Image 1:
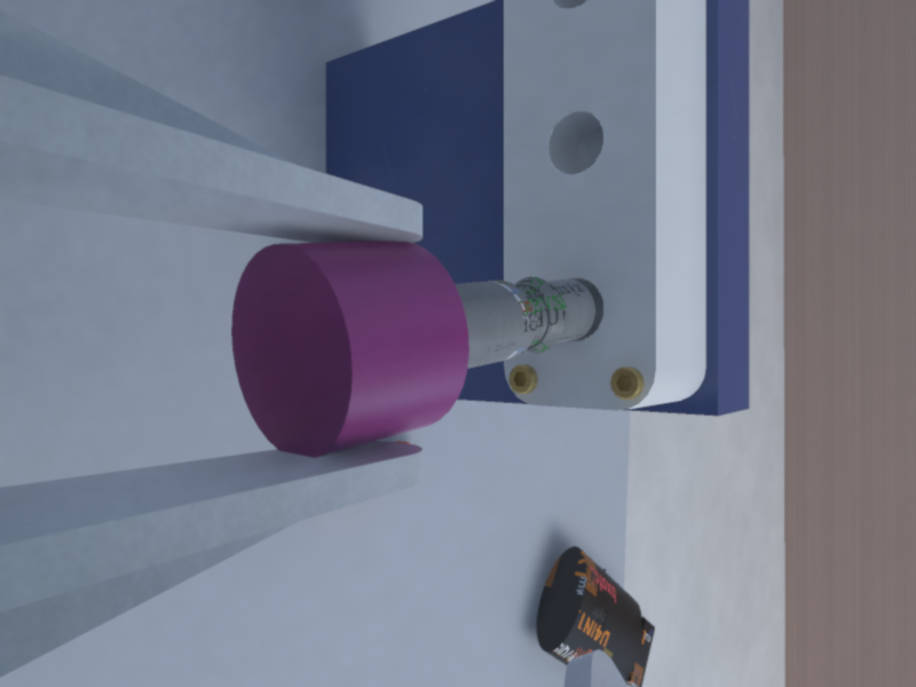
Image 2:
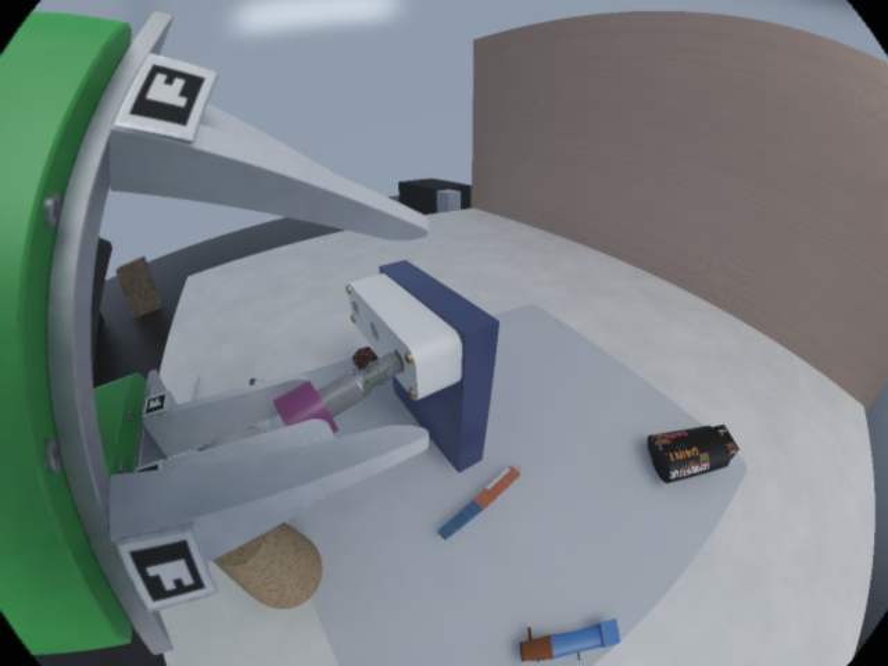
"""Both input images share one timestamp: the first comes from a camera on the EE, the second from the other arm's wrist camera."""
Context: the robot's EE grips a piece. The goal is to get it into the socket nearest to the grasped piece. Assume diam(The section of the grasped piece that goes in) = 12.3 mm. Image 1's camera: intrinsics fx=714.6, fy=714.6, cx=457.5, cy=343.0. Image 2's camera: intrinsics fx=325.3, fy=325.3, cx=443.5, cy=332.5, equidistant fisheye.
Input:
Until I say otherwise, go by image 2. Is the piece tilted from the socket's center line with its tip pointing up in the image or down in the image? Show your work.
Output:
Tip at (396, 361)
50 mm back along its center line: (315, 410)
If it were straight, that would be at (308, 395)
The difference has a component of 16.4 px down in the image
At about 2.02 px/mm, that's 16.4 / 2.02 = 8.1 mm
Its tail end leans asin(8.1 / 50) = 9° that way, so its tip points up in the image
Final answer: up
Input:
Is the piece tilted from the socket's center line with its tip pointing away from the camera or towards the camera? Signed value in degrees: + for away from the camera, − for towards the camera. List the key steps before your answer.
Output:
If it were straight, the piece would be seen about 73° from end-on
It's seen about 72° from end-on
Its tail end leans 73 - 72 = 1° towards the camera, so its tip points away from the camera
Final answer: +1
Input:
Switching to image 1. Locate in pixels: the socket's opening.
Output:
(574, 309)
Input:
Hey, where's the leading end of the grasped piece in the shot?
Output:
(570, 309)
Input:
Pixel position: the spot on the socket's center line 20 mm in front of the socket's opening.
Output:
(520, 305)
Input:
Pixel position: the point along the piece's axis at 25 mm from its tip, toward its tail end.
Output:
(487, 322)
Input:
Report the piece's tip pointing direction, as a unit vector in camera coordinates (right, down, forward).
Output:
[0.70, -0.12, 0.70]
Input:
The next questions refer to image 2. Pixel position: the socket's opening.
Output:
(398, 360)
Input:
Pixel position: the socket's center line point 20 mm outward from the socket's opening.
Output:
(364, 373)
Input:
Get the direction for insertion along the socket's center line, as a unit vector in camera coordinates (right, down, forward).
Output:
[0.84, -0.31, 0.45]
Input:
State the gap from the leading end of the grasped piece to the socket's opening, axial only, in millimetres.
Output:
1.8
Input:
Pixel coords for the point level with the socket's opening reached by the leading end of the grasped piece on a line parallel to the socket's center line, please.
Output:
(398, 360)
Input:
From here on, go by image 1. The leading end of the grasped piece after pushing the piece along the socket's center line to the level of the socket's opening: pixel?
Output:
(574, 309)
